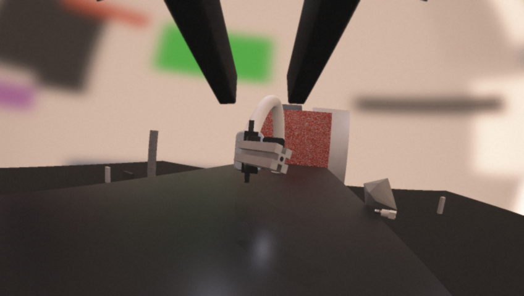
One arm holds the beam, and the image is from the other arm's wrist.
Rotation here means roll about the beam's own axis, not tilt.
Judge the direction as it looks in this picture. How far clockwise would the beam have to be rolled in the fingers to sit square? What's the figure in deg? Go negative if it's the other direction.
-15
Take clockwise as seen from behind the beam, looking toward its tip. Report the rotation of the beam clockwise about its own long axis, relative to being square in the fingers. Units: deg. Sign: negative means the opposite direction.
-15
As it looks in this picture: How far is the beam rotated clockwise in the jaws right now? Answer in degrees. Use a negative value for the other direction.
15
